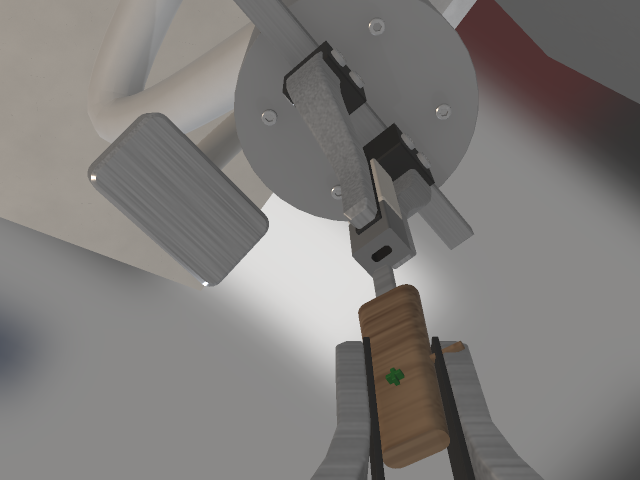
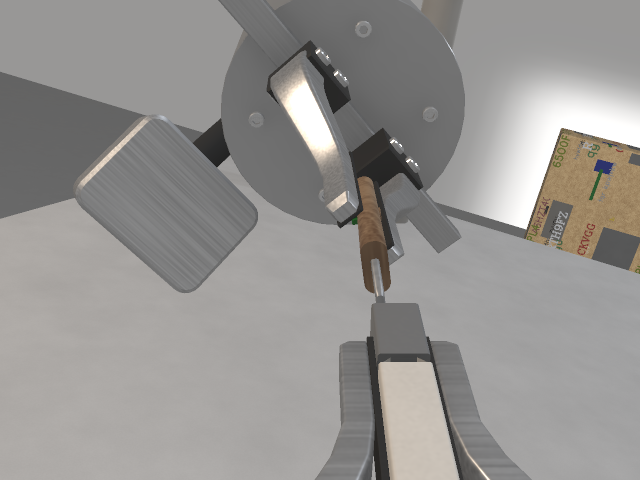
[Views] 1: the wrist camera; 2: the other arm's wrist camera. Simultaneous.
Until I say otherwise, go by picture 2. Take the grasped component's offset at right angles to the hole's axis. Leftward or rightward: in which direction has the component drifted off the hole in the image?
Leftward
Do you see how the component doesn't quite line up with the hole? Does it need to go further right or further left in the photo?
It needs to go further right.
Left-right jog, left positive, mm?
-1.4 mm
